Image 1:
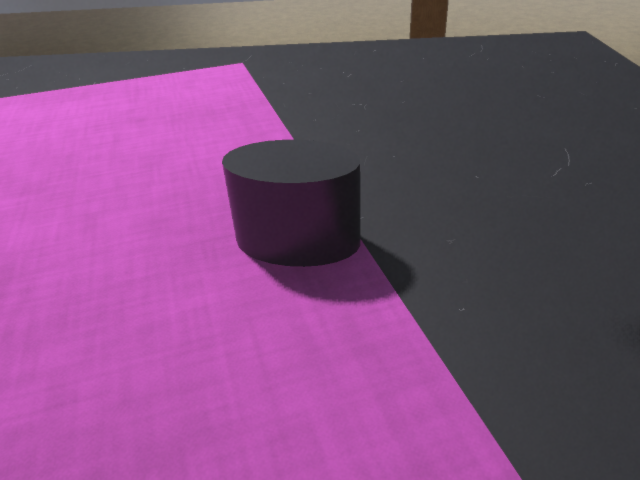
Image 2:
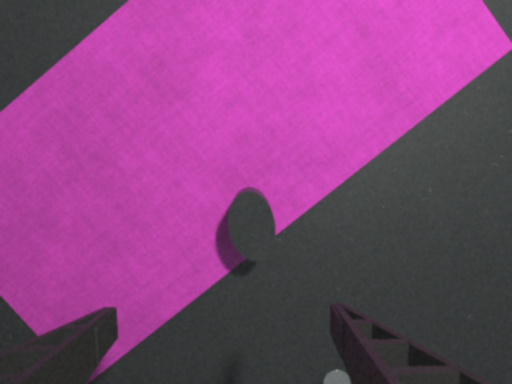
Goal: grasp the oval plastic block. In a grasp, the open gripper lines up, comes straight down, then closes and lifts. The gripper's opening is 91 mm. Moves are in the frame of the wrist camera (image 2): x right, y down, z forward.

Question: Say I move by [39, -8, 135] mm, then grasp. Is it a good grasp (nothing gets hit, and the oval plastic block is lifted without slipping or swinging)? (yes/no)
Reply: no

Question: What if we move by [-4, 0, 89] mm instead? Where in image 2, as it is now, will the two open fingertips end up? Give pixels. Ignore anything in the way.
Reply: [165, 271] and [295, 269]

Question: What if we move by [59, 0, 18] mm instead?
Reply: [255, 307] and [443, 303]
